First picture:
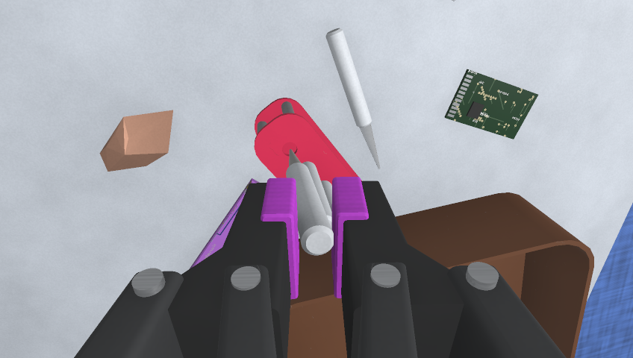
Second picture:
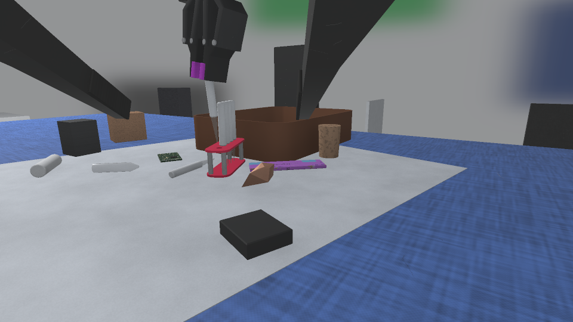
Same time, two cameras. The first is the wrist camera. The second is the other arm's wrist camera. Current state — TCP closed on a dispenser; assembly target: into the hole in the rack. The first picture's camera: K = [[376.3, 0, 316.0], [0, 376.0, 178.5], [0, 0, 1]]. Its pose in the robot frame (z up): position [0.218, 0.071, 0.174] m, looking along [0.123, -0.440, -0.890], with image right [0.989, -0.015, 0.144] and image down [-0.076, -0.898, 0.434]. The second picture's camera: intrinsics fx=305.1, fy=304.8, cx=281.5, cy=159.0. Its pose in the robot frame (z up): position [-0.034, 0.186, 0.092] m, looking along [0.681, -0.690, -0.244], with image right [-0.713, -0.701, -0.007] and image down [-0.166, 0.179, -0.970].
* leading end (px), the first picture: x=290, y=150
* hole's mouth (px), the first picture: x=289, y=149
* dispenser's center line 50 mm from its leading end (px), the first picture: x=306, y=203
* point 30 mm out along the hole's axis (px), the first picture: x=296, y=180
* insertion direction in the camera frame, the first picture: [-0.14, -0.43, 0.89]
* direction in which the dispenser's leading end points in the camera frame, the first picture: [-0.15, -0.36, 0.92]
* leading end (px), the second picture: x=217, y=141
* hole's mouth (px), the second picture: x=219, y=147
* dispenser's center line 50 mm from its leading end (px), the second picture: x=210, y=91
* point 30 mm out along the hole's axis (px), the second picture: x=217, y=118
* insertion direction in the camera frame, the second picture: [0.01, 0.97, 0.24]
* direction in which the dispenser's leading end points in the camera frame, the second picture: [0.07, 0.95, 0.29]
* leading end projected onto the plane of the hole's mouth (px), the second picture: x=217, y=148
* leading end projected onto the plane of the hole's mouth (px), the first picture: x=289, y=144

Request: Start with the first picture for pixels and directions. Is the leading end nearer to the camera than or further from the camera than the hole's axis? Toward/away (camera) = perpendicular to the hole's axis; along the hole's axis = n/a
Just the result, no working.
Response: nearer

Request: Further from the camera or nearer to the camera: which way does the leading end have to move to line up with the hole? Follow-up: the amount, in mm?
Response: further, 2.1 mm

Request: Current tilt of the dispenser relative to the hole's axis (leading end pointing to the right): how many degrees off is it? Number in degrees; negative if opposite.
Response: -1

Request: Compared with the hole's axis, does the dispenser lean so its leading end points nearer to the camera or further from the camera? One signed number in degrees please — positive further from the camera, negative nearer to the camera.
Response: 4

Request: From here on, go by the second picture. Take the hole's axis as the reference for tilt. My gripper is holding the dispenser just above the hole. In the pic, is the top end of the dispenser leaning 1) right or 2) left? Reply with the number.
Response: 2
